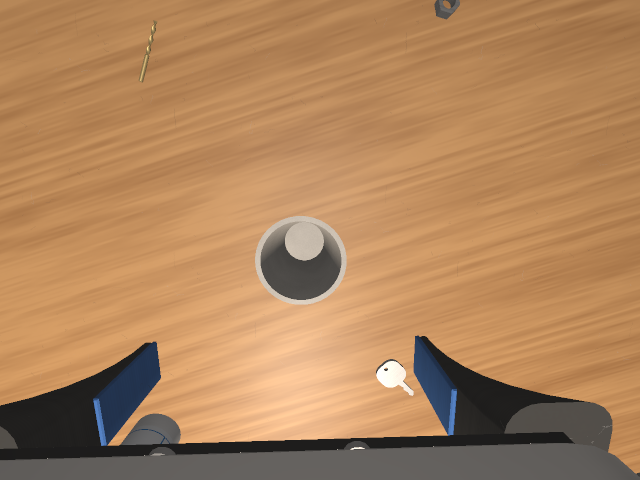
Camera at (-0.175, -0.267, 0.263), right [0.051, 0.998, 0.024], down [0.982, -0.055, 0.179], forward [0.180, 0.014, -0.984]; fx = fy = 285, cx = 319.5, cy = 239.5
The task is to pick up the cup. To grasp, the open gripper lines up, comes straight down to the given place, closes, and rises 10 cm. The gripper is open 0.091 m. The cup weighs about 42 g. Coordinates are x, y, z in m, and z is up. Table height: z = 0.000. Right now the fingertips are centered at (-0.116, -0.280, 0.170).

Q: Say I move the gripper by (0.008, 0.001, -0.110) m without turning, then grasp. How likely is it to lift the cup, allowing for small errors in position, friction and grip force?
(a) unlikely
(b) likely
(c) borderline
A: c

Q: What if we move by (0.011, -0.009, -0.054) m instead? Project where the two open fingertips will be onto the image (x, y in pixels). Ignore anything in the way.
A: (197, 320) and (363, 317)
